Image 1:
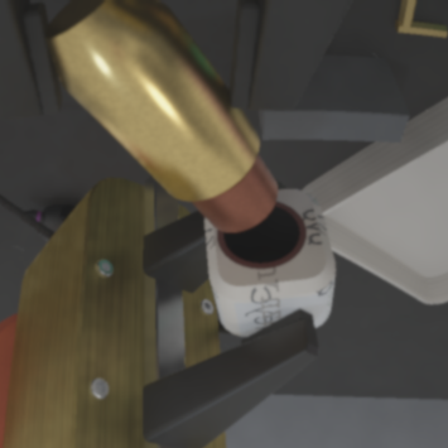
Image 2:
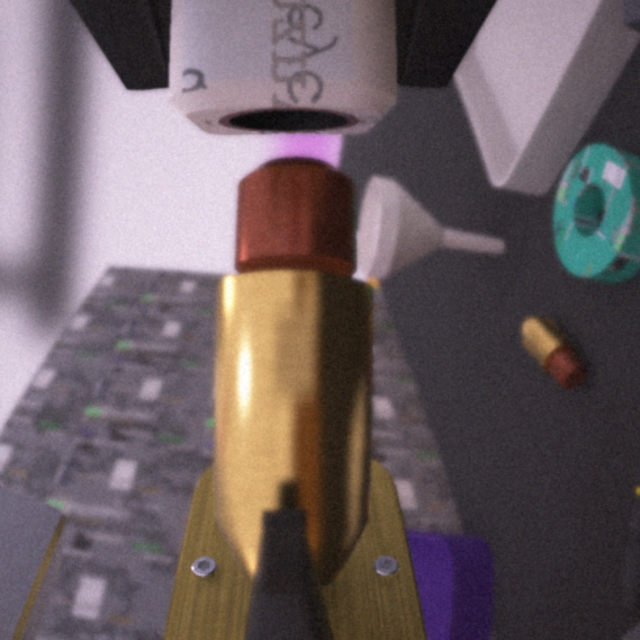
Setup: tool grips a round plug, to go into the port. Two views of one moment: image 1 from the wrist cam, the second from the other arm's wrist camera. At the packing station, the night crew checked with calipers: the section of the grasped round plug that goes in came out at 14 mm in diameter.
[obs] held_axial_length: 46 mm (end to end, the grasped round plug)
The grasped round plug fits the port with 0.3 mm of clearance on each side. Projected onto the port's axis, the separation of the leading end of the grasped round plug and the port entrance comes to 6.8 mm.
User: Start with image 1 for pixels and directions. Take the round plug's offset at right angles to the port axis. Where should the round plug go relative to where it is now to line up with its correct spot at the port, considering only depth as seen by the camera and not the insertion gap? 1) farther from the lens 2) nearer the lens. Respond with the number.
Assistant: 2

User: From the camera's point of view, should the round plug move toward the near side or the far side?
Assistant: Toward the near side.

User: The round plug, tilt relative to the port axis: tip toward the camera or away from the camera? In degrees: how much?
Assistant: away, 2°

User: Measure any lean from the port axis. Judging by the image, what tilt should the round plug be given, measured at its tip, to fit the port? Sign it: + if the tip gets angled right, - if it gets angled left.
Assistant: -19°
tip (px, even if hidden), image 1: (246, 206)
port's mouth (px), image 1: (261, 232)
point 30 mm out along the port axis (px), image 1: (245, 105)
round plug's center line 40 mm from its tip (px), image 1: (110, 41)
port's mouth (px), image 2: (288, 121)
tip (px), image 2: (297, 173)
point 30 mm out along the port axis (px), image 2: (289, 357)
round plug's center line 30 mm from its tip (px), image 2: (293, 431)
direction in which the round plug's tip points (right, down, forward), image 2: [0.02, -1.00, 0.05]
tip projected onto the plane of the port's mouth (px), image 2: (297, 118)
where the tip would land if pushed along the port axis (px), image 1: (249, 229)

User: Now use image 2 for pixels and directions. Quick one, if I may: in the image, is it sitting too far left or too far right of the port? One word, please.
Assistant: right

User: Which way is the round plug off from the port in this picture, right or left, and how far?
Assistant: Right, 1 mm
